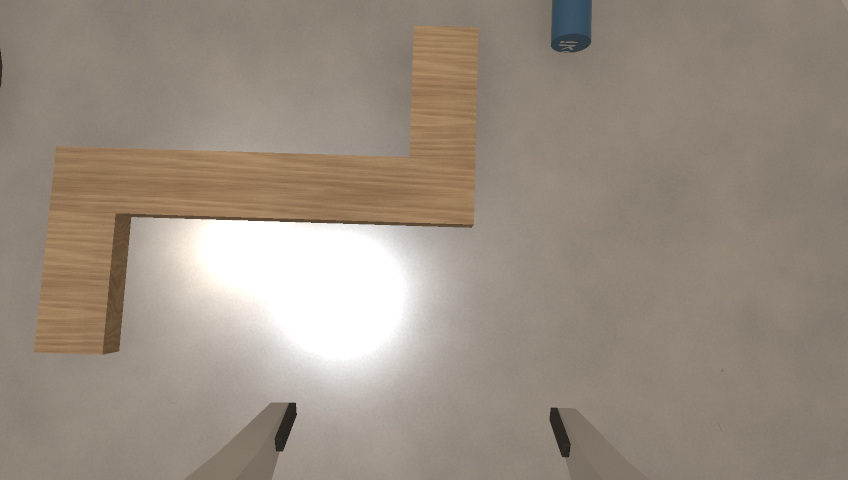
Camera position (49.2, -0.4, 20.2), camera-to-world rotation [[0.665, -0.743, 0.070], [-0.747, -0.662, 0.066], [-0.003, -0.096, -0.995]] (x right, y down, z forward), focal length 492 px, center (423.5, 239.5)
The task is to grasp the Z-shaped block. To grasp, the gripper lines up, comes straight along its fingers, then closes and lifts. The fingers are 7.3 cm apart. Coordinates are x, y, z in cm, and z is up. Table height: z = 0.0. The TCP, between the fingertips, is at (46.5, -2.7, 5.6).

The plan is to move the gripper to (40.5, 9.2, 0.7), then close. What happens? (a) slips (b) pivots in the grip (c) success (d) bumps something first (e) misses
c

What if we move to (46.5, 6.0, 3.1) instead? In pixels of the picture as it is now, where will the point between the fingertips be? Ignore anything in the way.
(236, 221)

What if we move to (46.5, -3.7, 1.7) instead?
(442, 401)

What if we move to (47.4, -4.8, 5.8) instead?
(496, 438)

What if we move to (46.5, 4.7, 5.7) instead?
(235, 239)

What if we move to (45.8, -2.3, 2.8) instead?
(398, 399)
